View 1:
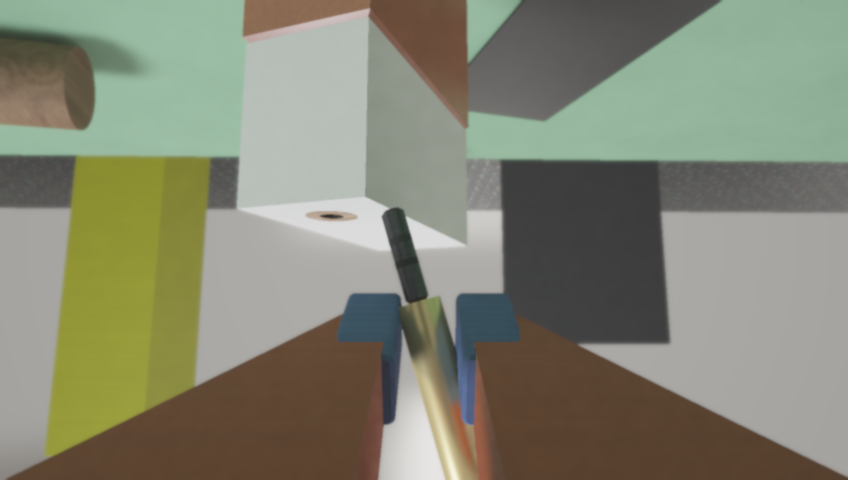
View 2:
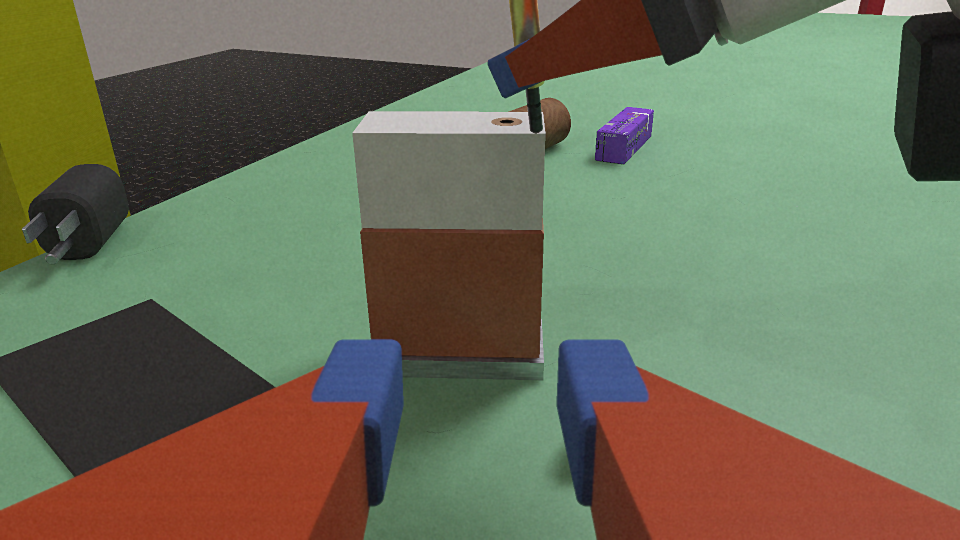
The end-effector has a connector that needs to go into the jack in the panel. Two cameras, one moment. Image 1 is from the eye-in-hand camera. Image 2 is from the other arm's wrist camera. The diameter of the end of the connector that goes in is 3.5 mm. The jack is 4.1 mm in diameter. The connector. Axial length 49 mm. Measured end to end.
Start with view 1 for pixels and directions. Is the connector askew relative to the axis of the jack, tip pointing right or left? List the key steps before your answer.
Tip at (391, 209)
30 mm back along its center line: (450, 412)
If it were straight, that would be at (389, 422)
The difference has a component of 60.6 px right
At about 7.15 px/mm, that's 60.6 / 7.15 = 8.5 mm
Its rear end leans asin(8.5 / 30) = 16° that way, so its tip points left
=> Left
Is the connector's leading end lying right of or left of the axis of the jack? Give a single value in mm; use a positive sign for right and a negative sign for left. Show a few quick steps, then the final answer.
Tip at (391, 209), jack at (331, 216)
Gap along the axis ≈ 1.7 mm
Pushed straight in, it lands at (391, 198)
Its miss has a component of 59.3 px right
Scale that way ≈ 6.33 px/mm
Offset = 59.3 / 6.33 = 9.4 mm
=> +9.4
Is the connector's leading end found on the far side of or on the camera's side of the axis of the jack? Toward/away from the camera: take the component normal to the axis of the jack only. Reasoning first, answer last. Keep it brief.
View 1: tip at (391, 209), jack at (331, 216)
View 2: tip at (536, 130), jack at (506, 121)
Let g be the gap along the axis, d the offset away from view 1's camera, and s the offset to the right in view 1
s ≈ 9.4 mm
In view 1 it looks -1.2 mm out along the axis: 0.98 g + 0.2 d - 0.01 s = -1.2
In view 2 it looks 7.9 mm across the axis (right is positive): -0.88 d - 0.48 s = 7.9
Solving: g = 1.7 mm, d = -14.1 mm
=> Camera's side
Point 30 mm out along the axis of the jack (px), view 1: (326, 397)
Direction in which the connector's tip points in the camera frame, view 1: [-0.28, -0.95, 0.13]
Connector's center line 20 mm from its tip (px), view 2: (529, 59)
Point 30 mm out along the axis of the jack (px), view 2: (507, 10)
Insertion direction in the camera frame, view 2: [0.01, 0.89, 0.46]
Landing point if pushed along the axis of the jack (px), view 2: (536, 137)
